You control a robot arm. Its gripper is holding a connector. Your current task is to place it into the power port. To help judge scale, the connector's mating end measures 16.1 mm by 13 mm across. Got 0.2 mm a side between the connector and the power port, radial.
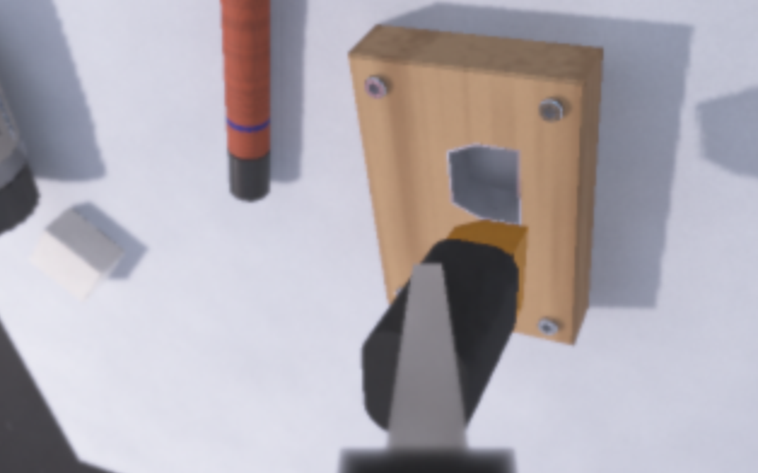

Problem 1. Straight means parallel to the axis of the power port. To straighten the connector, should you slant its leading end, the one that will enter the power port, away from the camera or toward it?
toward
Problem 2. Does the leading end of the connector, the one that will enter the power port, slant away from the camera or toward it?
away
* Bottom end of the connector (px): x=489, y=260
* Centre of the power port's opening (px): x=484, y=183
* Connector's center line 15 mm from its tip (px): x=463, y=305
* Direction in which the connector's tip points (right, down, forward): [0.34, -0.48, 0.81]
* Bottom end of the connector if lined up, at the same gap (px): x=452, y=238
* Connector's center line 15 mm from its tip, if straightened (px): x=459, y=318
